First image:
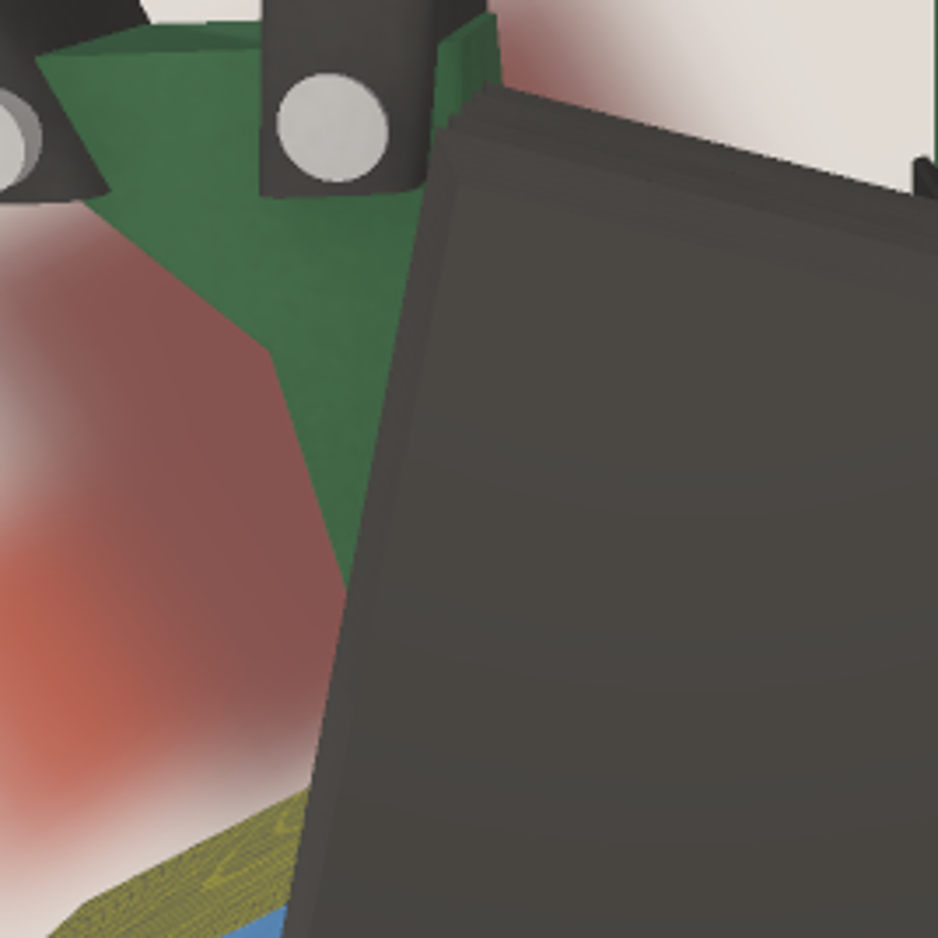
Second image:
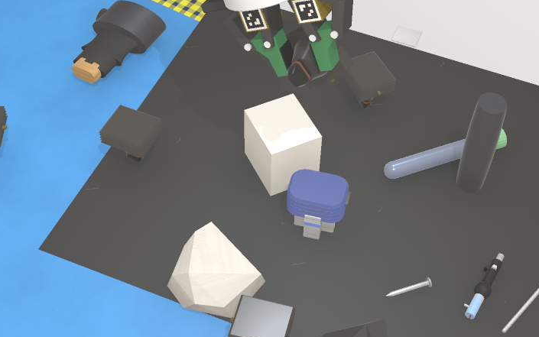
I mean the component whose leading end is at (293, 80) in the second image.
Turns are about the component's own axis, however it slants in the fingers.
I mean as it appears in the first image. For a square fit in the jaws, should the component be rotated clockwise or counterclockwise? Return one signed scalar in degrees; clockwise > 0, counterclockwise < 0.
-17
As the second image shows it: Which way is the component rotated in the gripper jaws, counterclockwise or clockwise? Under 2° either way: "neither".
Counterclockwise
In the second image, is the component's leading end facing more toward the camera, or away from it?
Toward
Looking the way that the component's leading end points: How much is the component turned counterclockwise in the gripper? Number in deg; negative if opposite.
-17
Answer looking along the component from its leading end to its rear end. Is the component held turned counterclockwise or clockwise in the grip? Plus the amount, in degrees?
17° counterclockwise
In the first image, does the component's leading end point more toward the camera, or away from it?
Away
